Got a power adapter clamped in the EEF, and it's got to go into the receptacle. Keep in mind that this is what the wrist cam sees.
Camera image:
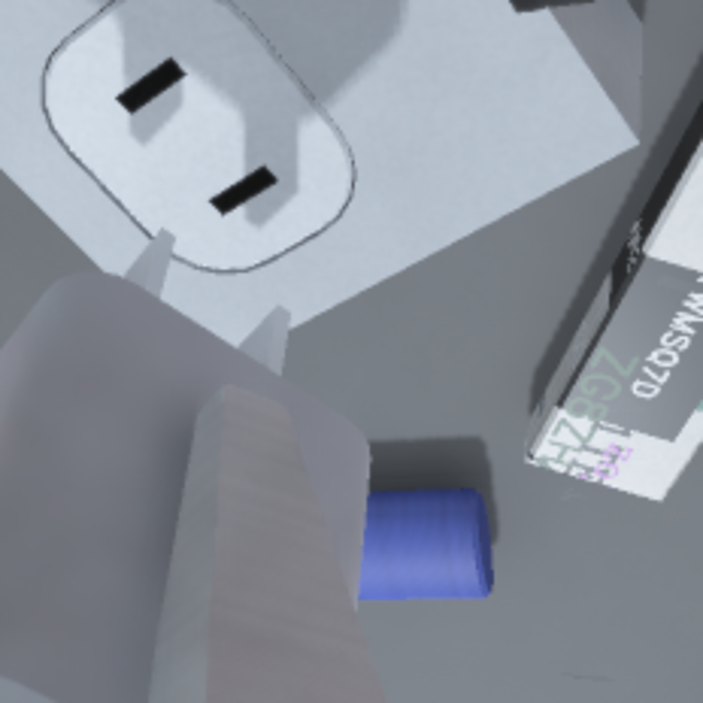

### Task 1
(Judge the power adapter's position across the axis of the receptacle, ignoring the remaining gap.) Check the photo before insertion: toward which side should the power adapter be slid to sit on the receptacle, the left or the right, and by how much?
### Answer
The left, 5.3 mm

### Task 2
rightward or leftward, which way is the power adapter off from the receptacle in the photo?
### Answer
rightward

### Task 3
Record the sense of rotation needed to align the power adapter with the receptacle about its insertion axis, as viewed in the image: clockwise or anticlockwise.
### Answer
clockwise

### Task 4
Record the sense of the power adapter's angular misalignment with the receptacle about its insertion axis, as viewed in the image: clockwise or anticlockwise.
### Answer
anticlockwise

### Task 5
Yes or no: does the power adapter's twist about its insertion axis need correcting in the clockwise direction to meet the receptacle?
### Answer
Yes

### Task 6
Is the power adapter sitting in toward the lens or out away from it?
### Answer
out

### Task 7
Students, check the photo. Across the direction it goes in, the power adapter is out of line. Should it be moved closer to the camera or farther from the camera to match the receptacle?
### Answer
Closer

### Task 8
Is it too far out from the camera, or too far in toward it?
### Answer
Too far out from the camera, 9.2 mm.

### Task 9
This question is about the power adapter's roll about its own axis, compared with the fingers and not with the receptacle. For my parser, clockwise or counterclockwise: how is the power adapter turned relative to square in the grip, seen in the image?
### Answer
clockwise

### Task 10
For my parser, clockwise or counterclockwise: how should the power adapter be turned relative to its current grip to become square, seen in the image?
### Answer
counterclockwise

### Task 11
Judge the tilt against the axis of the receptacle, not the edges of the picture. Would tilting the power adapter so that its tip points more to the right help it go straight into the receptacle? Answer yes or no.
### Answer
yes

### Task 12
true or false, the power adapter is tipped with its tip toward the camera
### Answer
false
